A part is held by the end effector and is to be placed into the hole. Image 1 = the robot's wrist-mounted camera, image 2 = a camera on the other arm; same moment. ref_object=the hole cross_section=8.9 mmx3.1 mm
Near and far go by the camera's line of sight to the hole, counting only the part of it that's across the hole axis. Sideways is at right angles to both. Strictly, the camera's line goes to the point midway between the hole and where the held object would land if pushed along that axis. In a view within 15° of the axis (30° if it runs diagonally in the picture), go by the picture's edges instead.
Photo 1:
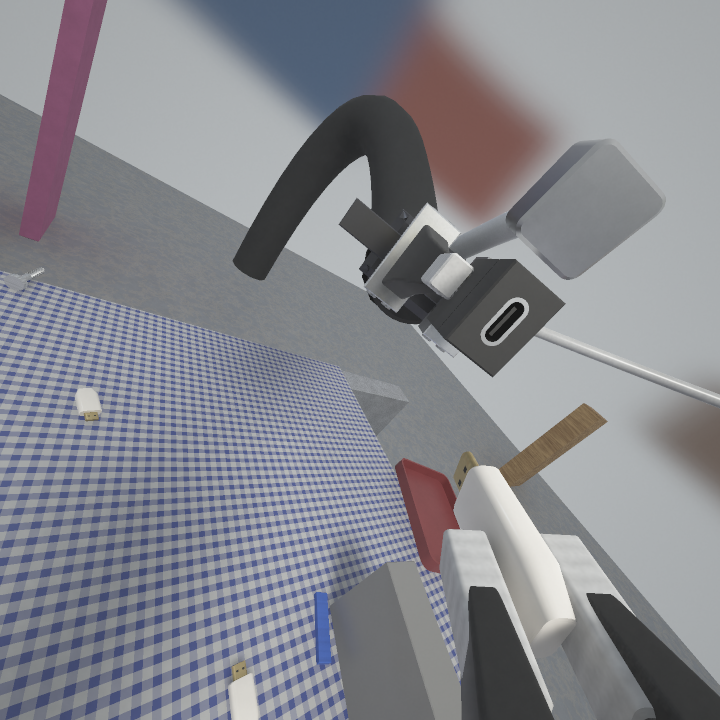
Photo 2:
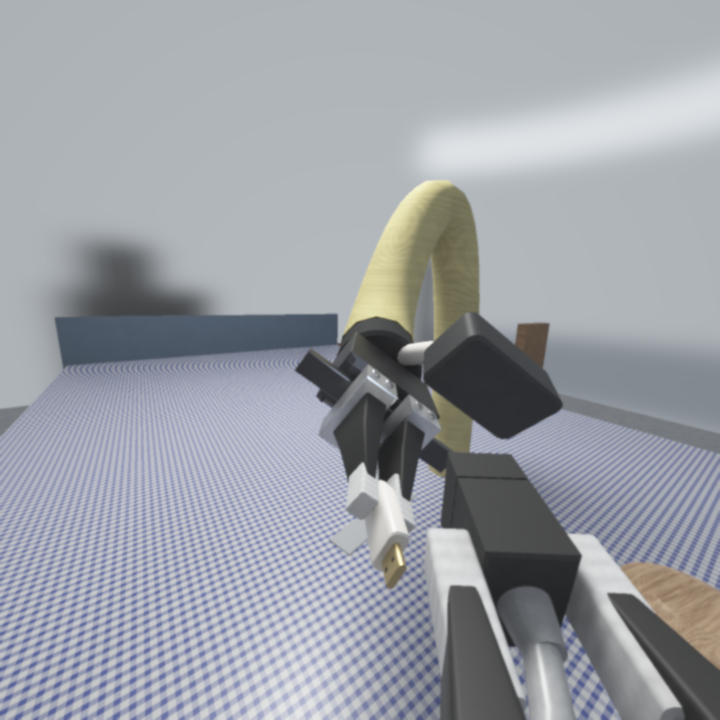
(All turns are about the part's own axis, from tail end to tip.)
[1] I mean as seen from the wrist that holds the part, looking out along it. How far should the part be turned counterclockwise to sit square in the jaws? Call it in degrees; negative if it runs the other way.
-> 10
